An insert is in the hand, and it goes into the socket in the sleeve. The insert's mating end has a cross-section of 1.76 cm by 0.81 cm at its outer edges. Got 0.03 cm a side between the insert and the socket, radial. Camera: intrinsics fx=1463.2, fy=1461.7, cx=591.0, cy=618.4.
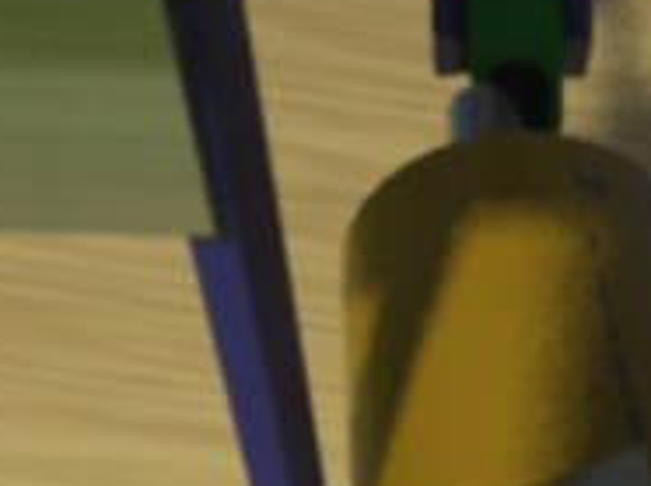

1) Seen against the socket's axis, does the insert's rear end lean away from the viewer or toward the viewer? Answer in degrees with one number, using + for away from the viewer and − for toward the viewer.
14
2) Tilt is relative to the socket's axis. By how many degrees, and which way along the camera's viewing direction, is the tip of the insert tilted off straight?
14° toward the camera
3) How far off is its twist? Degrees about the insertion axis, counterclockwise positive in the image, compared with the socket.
+26
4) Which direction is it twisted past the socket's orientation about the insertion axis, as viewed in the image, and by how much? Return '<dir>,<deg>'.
counterclockwise,26
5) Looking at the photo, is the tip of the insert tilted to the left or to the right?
To the left.
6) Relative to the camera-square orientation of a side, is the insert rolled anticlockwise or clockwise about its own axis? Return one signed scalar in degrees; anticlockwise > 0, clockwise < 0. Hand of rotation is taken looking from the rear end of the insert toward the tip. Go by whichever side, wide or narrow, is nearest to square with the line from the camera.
18
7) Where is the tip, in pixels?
[494, 135]
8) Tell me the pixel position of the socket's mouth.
[517, 127]
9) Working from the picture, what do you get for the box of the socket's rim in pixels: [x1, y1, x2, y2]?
[483, 59, 552, 191]
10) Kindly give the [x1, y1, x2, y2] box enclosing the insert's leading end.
[448, 84, 539, 182]
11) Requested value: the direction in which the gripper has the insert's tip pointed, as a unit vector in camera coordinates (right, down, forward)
[-0.14, -0.85, 0.50]
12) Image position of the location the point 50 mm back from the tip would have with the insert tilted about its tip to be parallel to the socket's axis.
[506, 368]
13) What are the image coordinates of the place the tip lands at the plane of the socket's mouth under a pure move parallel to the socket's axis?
[494, 127]
